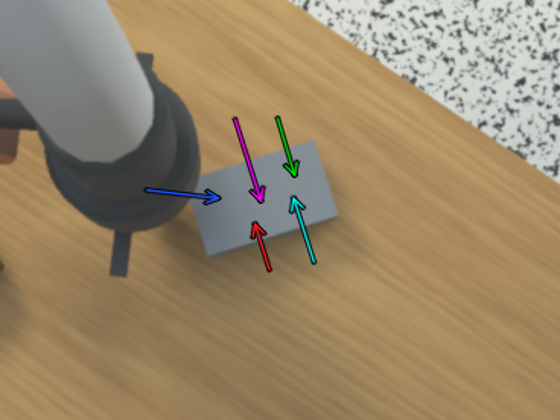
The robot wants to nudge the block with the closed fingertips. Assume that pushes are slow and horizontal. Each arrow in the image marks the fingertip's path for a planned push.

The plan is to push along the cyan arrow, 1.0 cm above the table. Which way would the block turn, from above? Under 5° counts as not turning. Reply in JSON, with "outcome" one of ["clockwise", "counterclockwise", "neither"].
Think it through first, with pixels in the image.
The push goes from (314, 262) to (293, 198).
In the image, it goes mostly up.
The center of mass is at (260, 201).
The push's line passes right of the center of mass.
Pushing up, right of the center of mass, turns it counterclockwise.
Answer: {"outcome": "counterclockwise"}
